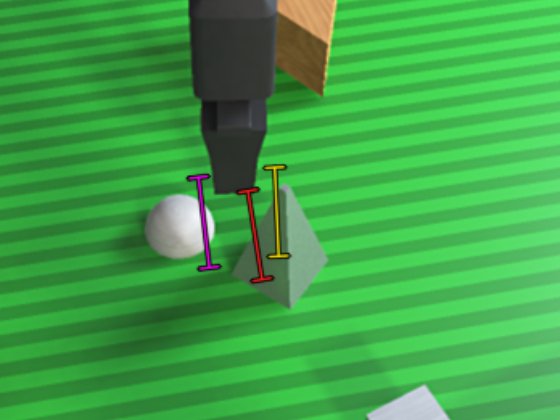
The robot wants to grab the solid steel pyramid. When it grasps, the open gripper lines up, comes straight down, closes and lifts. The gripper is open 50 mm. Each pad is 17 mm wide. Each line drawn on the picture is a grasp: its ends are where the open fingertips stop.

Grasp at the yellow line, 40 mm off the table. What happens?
It's held firmly, and lifts cleanly.
